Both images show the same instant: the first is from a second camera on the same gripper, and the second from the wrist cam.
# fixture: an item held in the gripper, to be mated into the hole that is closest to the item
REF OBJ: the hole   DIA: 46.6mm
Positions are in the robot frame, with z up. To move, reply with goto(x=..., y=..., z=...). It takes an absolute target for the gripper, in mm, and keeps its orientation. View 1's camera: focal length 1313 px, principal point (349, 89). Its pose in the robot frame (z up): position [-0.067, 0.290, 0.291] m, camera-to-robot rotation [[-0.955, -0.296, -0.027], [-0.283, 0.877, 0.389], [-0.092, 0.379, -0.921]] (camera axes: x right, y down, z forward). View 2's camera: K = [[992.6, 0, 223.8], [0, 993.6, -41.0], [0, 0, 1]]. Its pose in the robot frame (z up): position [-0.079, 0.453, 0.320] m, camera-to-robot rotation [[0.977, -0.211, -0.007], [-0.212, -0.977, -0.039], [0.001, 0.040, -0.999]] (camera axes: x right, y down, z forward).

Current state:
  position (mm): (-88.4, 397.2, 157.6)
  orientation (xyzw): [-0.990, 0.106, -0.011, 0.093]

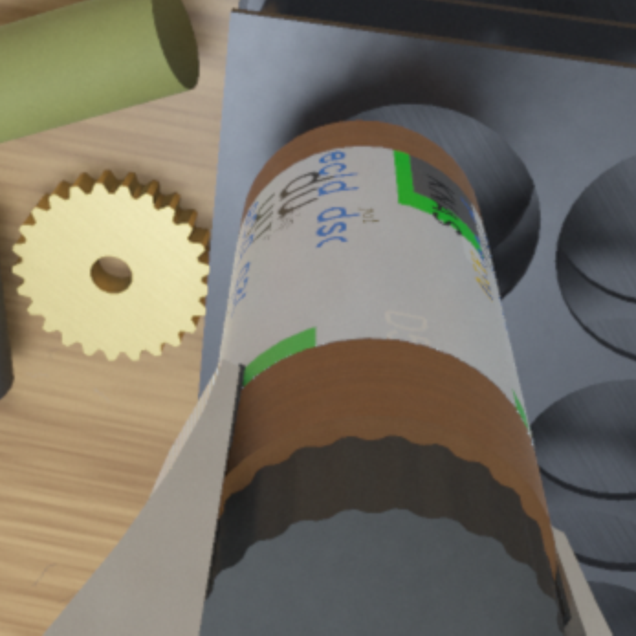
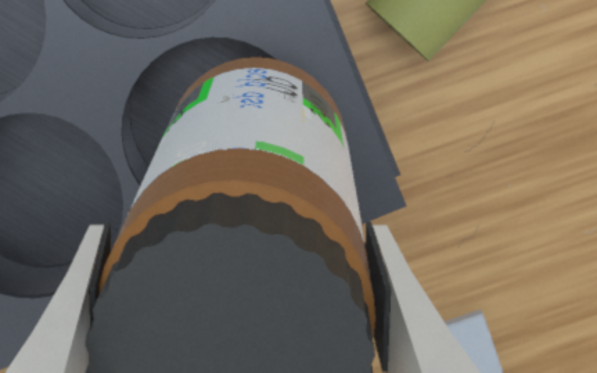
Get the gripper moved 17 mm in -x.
goto(x=-105.4, y=397.2, z=157.6)

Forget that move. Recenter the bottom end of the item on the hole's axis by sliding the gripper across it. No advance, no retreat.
goto(x=-98.1, y=399.4, z=157.6)

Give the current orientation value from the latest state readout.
[-0.990, 0.106, -0.011, 0.093]
